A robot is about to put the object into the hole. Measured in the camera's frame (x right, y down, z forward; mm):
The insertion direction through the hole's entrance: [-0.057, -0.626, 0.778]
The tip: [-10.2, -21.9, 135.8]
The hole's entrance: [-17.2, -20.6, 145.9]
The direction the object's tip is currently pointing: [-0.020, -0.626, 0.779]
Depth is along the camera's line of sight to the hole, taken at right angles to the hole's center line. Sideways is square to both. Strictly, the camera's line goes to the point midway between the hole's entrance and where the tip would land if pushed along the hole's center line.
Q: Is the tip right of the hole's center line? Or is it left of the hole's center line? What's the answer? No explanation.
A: right
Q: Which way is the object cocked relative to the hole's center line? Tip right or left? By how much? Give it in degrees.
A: 2° right
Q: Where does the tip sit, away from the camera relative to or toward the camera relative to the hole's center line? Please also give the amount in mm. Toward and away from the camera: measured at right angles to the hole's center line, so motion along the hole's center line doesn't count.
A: 8 mm toward
